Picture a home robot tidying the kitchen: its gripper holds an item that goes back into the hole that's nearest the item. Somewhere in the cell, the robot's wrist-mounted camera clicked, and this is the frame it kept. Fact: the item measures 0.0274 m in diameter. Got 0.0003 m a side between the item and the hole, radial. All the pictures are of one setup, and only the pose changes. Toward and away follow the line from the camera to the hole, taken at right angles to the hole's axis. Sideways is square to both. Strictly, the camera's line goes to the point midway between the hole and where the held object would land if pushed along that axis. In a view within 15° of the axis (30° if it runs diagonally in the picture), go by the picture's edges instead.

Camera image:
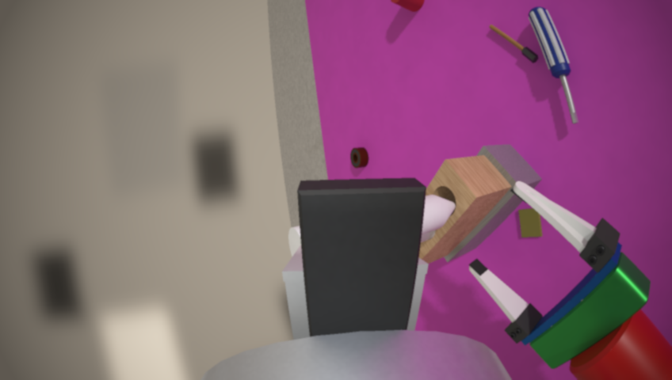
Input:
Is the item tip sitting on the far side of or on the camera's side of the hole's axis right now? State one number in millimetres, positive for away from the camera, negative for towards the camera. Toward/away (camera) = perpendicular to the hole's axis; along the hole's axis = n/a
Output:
-9.9
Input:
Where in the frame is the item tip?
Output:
(452, 205)
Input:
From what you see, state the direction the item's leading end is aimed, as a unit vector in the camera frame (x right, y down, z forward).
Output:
[0.87, -0.15, 0.46]

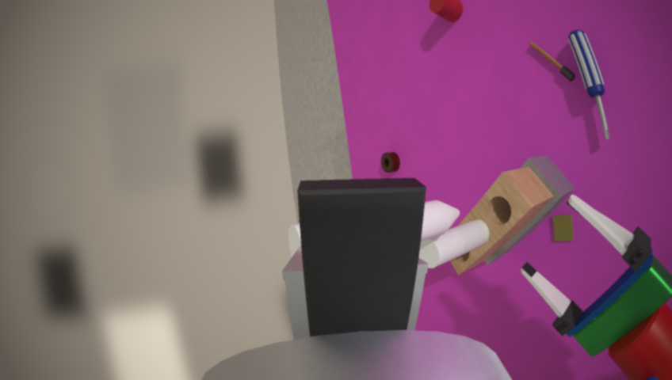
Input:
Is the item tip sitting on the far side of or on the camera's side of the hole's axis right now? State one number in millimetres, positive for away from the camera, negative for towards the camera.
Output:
5.5
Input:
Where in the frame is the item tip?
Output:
(456, 212)
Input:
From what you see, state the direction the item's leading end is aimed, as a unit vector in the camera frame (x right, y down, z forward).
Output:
[0.90, -0.10, 0.43]

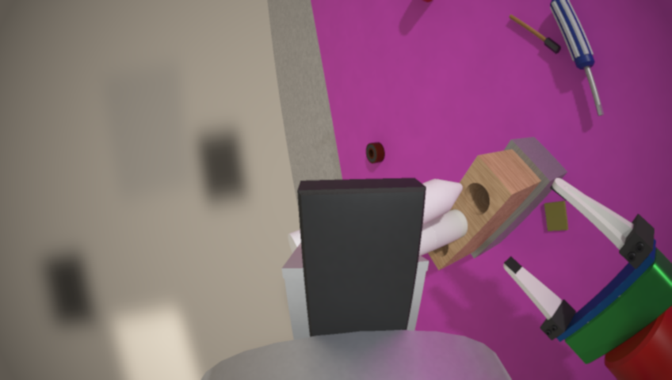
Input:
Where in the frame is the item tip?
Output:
(459, 187)
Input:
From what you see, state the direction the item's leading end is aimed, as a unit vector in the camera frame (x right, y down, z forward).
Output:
[0.89, -0.29, 0.36]

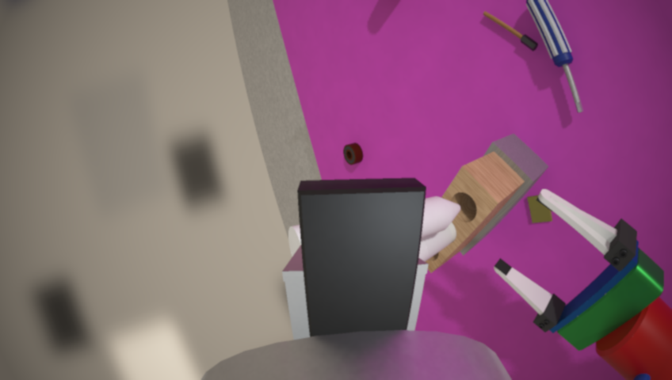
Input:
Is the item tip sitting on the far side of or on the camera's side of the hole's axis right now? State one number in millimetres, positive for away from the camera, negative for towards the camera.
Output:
-5.0
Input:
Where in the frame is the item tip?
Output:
(457, 208)
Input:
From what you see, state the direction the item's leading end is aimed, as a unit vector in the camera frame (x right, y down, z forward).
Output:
[0.90, -0.14, 0.42]

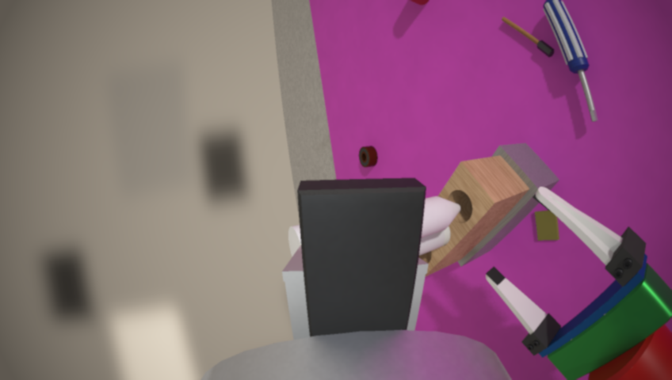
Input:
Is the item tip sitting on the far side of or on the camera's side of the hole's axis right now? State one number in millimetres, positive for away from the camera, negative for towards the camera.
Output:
2.5
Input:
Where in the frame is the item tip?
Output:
(457, 208)
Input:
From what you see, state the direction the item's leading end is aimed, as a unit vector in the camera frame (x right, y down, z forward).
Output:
[0.90, -0.14, 0.42]

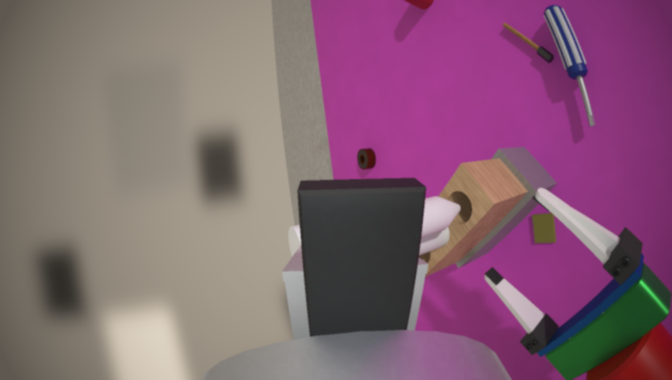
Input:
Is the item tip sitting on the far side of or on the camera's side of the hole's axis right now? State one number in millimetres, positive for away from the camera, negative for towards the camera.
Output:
0.0
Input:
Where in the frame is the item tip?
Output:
(457, 208)
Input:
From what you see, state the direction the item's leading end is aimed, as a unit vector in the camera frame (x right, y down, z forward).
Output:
[0.90, -0.14, 0.42]

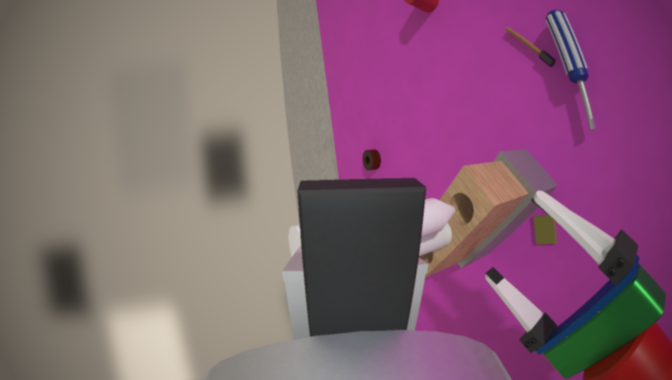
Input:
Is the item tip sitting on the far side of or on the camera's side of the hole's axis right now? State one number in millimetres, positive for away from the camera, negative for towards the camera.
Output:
2.8
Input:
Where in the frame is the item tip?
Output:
(451, 210)
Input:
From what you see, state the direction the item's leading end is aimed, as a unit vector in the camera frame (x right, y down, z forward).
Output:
[0.87, -0.12, 0.47]

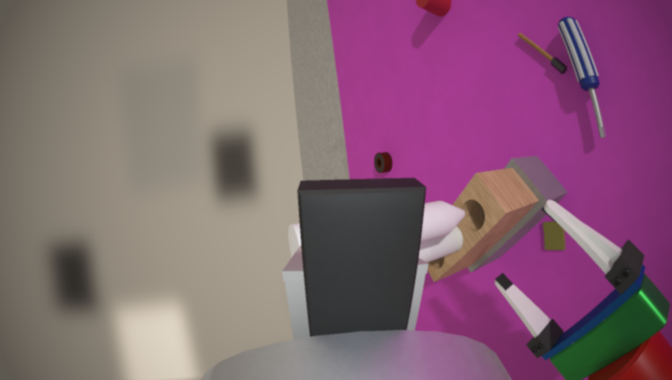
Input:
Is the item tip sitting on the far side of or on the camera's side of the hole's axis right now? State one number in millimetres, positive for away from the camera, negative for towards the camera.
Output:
-5.2
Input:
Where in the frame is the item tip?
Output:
(461, 213)
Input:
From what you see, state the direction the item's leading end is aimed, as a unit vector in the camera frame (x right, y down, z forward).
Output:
[0.92, -0.10, 0.38]
